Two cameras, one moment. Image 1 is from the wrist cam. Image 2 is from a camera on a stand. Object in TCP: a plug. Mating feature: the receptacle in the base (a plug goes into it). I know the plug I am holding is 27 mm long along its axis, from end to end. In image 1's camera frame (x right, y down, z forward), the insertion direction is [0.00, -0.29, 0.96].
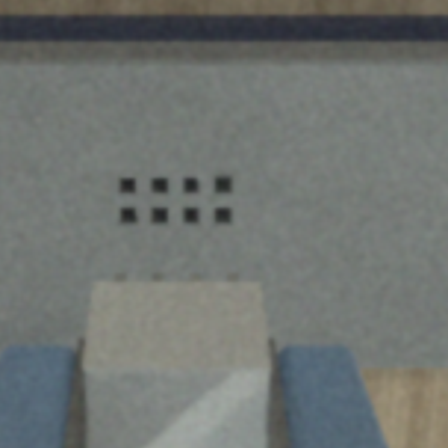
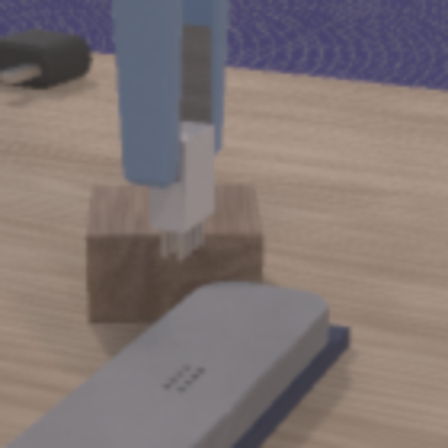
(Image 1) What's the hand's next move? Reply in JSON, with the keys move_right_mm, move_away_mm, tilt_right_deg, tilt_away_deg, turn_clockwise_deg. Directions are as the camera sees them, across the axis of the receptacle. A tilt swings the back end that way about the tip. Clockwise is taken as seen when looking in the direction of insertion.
{"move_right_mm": 0.0, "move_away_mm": 0.2, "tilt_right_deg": 0, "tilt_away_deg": 0, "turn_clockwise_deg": 0}
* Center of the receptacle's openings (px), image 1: (175, 200)
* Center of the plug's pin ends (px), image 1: (176, 296)
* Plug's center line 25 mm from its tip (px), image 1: (176, 405)
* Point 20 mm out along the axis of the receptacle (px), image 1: (176, 262)
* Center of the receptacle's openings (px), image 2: (183, 378)
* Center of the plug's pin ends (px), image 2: (183, 250)
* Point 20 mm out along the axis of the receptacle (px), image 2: (182, 294)
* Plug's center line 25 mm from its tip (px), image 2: (182, 140)
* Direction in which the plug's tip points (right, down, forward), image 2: [-0.01, 0.96, 0.27]
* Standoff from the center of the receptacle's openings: 30.1 mm
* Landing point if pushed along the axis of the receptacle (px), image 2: (184, 378)
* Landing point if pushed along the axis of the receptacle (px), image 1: (175, 198)
